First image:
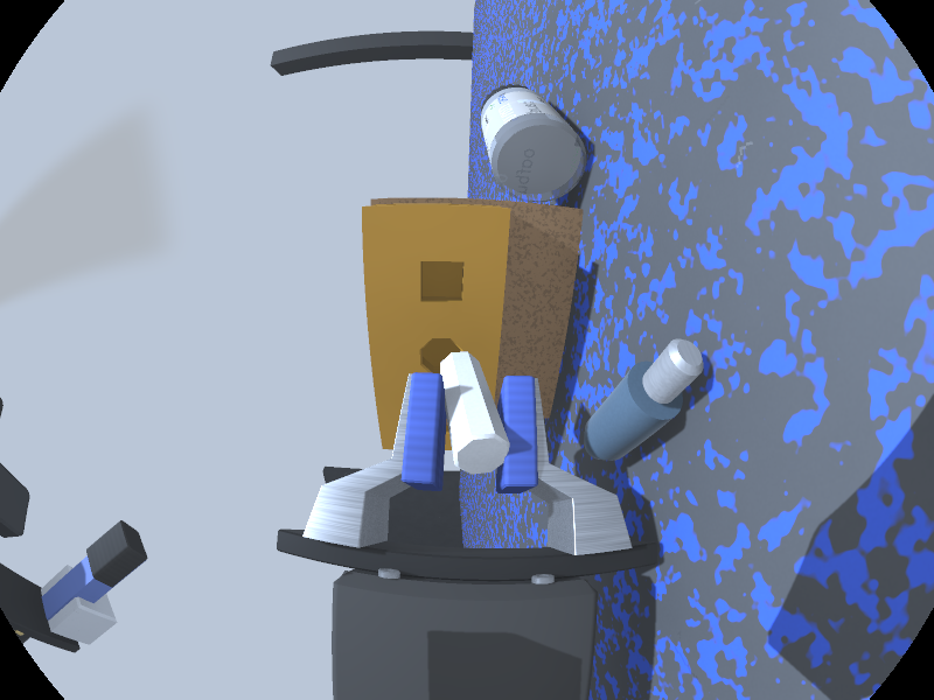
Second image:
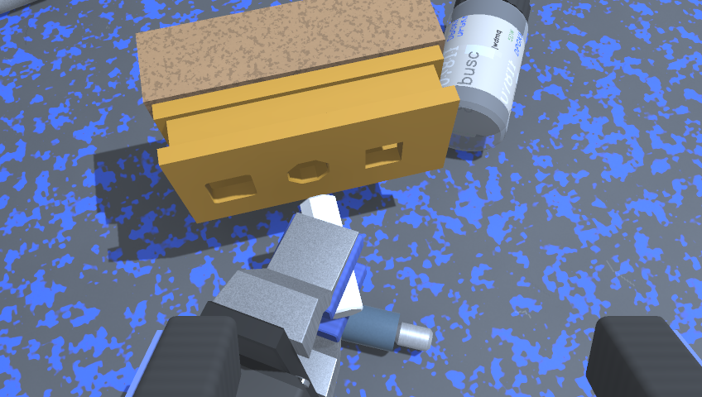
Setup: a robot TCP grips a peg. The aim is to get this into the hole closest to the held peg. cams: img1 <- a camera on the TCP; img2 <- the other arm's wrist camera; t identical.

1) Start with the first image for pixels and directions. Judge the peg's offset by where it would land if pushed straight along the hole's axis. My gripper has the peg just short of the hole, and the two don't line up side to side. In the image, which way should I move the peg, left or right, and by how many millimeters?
Left, 6.0 mm
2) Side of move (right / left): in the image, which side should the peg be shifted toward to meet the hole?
Left
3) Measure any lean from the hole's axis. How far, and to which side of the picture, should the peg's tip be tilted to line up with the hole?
5° to the right
